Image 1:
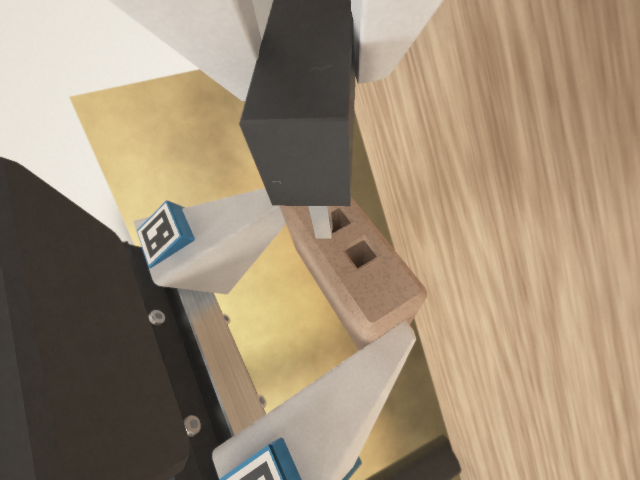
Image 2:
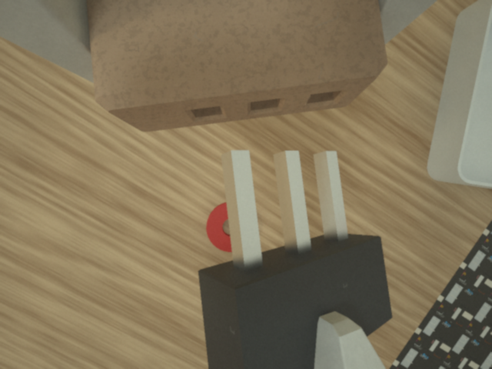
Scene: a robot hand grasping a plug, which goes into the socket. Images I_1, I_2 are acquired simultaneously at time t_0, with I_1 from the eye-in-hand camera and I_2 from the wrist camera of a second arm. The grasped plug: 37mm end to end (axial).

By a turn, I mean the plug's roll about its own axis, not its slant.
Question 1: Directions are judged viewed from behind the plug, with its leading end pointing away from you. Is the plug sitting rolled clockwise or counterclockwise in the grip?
clockwise
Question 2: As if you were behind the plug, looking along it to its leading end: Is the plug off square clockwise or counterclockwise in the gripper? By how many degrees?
clockwise, 10°
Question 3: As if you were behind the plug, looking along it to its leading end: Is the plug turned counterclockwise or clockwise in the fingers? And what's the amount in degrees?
clockwise, 10°
